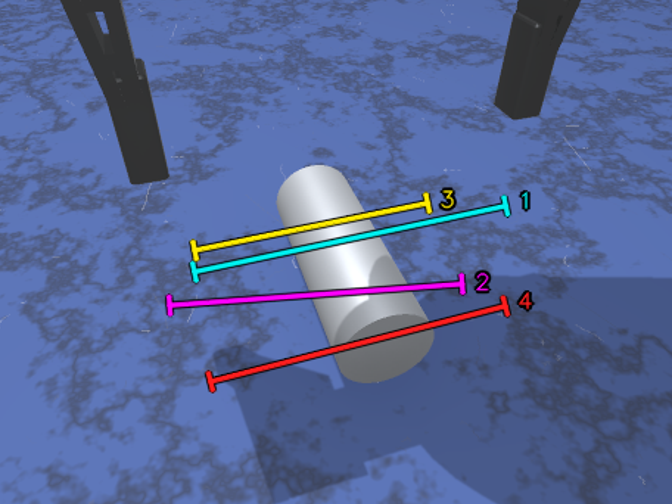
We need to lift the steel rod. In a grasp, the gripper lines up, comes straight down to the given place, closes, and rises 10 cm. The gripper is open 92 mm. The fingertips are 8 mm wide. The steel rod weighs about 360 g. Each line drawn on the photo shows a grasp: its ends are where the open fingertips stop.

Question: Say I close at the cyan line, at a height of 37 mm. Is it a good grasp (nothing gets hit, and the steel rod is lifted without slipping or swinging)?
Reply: No
